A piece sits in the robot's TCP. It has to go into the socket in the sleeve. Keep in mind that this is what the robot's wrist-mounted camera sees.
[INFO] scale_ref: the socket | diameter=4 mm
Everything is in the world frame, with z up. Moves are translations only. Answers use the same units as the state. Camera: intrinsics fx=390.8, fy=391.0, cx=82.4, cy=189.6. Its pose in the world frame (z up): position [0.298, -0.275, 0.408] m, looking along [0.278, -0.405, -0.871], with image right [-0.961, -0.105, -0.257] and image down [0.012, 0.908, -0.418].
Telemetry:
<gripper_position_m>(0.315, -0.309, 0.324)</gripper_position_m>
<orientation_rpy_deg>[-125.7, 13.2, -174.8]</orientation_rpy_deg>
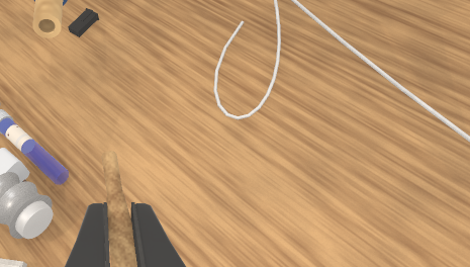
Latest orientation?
[-125.7, 13.2, -174.8]
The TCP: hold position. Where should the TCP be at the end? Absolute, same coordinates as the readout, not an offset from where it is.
(0.315, -0.309, 0.324)
